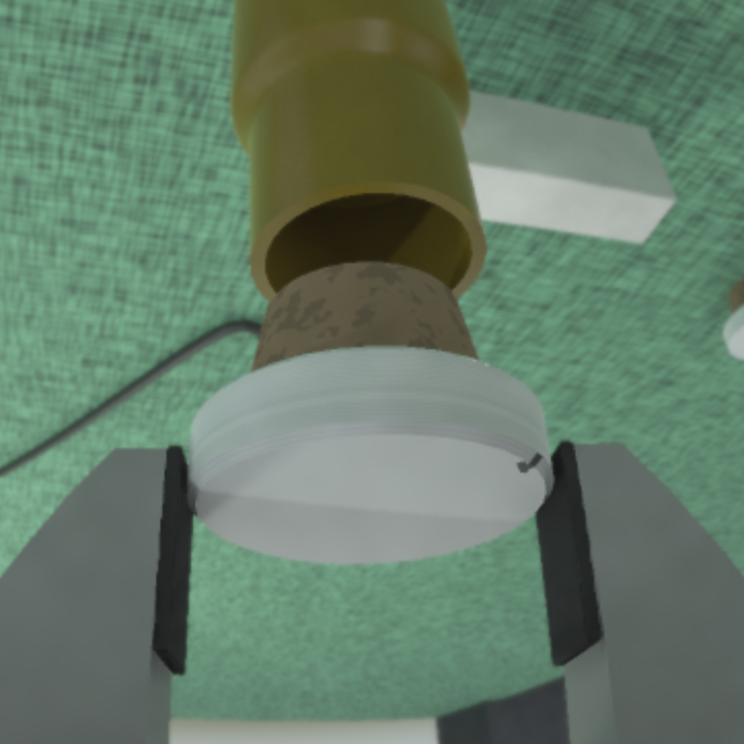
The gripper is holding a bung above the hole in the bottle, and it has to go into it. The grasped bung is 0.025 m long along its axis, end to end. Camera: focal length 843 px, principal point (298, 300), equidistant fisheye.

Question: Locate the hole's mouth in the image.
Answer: (369, 263)
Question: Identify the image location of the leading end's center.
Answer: (362, 322)
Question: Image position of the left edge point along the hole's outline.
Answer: (266, 274)
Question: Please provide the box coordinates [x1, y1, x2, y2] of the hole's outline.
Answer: [265, 193, 471, 322]
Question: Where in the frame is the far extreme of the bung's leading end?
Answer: (368, 371)
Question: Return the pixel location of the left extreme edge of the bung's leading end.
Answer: (265, 329)
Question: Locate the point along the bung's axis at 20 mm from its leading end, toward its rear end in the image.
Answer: (369, 471)
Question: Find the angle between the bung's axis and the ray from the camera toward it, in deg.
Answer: 56°
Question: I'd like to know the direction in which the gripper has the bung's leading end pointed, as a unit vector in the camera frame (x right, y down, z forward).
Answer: [0.00, -0.81, 0.58]
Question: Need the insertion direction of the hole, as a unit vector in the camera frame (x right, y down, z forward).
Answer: [-0.04, -0.81, 0.58]
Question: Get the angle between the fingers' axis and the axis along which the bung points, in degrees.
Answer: 0°
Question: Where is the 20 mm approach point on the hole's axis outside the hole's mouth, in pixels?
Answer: (382, 386)
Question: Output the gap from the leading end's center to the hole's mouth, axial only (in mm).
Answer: 15 mm
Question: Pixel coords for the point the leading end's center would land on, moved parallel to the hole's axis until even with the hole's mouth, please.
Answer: (353, 229)
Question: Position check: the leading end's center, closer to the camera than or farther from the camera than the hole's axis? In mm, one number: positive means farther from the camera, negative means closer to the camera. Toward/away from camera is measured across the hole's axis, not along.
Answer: -8
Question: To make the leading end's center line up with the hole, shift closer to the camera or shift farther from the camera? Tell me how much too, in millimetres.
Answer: Farther, 8 mm
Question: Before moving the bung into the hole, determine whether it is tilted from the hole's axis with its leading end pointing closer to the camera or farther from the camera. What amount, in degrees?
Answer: 0°
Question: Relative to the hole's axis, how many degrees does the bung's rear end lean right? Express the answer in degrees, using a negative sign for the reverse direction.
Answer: -2
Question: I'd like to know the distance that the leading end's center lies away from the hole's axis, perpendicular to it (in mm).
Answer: 8 mm
